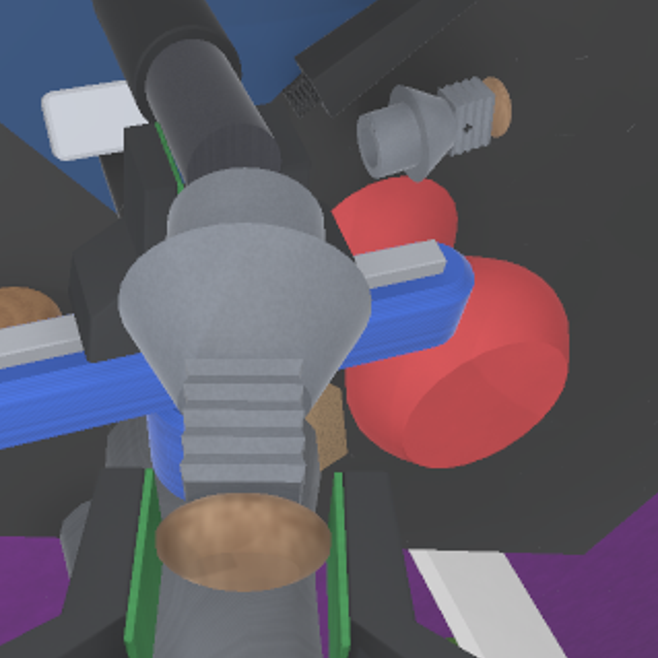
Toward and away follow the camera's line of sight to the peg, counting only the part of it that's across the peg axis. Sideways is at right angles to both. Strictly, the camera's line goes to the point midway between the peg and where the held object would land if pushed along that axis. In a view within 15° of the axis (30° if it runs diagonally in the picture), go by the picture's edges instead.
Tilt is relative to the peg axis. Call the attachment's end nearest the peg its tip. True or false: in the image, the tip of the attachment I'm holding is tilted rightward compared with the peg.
True
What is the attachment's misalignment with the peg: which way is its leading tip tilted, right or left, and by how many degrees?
Right, 20 degrees
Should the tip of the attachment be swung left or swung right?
It should be swung left.
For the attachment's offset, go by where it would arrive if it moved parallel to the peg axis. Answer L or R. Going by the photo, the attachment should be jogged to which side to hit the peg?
R
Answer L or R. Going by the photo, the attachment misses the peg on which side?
L
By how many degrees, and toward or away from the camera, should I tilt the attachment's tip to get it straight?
3 degrees, away from the camera.
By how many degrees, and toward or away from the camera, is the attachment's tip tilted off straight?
3 degrees, toward the camera.
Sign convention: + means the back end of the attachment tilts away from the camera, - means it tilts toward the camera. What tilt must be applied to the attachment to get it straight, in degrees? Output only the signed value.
-3
